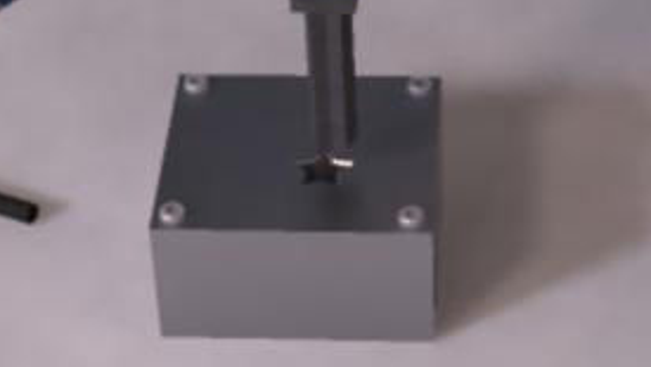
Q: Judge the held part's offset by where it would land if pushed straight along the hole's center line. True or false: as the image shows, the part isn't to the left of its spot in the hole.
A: True

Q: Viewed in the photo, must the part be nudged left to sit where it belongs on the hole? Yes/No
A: Yes

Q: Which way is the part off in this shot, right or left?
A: It's off to the right.
